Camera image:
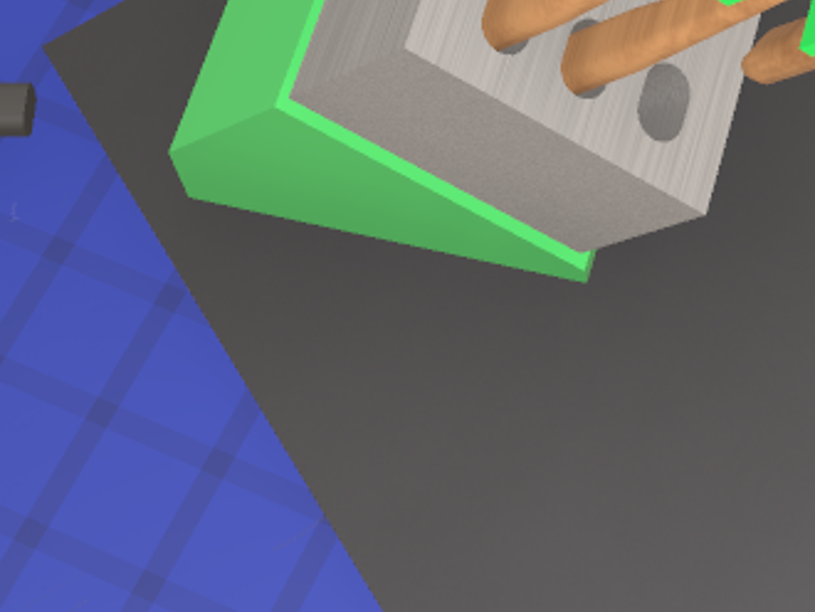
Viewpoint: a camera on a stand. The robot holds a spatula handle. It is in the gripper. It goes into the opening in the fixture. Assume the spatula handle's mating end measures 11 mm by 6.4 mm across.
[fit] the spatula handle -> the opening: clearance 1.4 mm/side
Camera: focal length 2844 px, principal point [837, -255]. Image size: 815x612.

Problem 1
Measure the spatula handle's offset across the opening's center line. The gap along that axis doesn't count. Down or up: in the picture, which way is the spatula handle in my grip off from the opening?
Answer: up
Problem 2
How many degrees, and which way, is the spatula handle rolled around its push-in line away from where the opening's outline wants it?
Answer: 27° clockwise.
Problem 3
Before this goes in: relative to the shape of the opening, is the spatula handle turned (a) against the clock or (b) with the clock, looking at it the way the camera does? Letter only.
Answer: b
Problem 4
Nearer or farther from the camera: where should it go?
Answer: farther
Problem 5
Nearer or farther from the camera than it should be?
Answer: nearer
